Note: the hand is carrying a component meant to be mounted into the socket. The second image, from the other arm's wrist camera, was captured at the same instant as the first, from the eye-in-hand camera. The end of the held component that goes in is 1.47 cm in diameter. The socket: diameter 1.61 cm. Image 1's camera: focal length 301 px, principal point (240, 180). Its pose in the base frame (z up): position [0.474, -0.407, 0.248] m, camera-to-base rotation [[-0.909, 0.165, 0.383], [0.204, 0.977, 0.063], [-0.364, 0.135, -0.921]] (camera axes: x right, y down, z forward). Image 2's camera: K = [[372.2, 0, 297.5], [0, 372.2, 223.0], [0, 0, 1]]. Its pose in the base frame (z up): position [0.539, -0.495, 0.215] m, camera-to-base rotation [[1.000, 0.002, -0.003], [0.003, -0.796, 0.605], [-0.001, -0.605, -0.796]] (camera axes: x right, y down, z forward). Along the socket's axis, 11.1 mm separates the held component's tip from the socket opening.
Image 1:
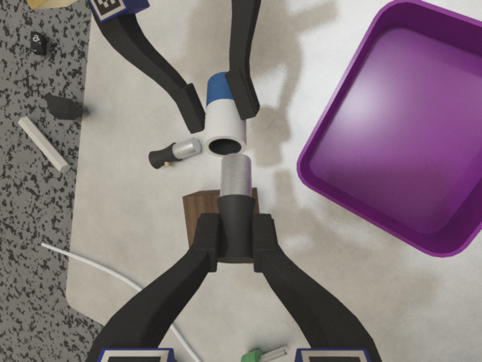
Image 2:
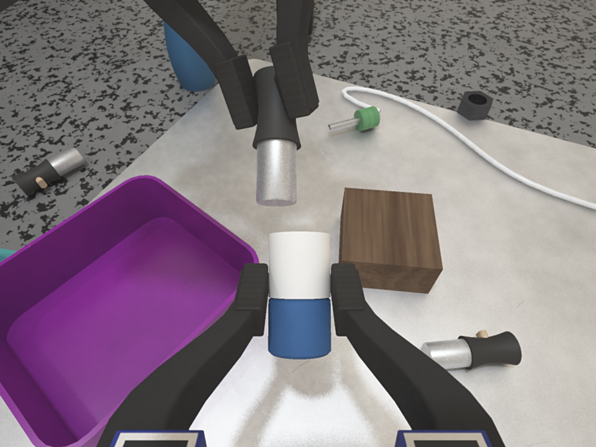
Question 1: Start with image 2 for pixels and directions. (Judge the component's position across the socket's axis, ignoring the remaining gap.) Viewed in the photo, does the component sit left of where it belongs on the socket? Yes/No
Yes

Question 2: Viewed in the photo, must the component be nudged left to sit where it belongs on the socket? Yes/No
No

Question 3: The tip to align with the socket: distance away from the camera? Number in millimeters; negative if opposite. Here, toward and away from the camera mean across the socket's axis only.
3

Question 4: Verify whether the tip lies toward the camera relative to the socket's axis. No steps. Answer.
Yes
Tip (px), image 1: (236, 160)
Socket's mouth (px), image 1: (225, 147)
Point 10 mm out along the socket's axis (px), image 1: (224, 164)
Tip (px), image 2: (276, 203)
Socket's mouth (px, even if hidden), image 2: (299, 234)
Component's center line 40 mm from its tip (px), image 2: (277, 98)
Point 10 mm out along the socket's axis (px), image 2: (299, 207)
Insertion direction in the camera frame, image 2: [0.00, 0.99, -0.13]
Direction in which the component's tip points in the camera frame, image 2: [0.00, 0.99, -0.13]
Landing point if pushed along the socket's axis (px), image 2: (276, 233)
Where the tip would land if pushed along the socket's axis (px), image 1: (236, 140)
